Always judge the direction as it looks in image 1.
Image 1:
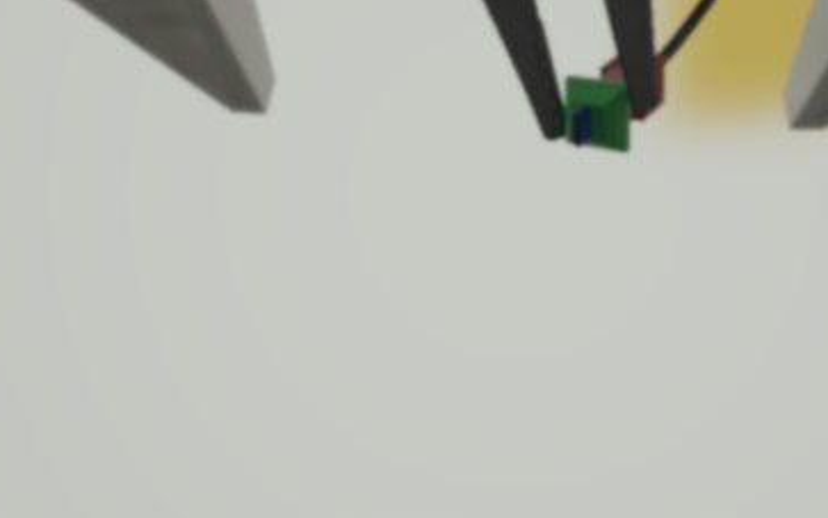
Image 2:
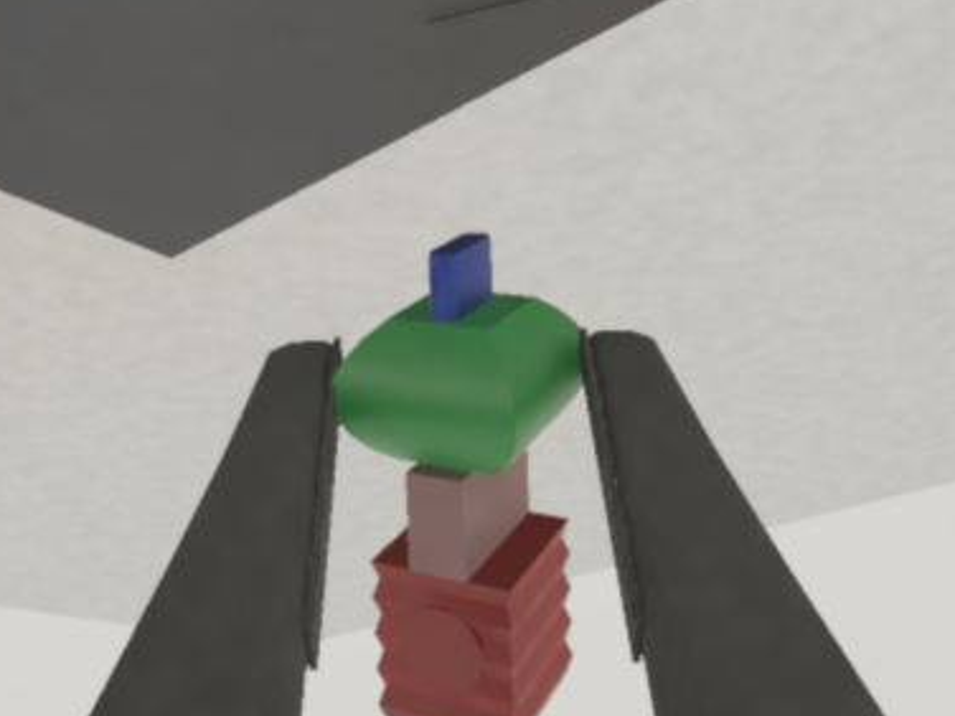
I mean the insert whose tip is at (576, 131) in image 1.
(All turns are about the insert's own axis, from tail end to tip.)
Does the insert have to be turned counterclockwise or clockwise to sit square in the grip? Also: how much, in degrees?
Counterclockwise, 26°
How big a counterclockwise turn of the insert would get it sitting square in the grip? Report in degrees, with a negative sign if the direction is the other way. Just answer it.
26
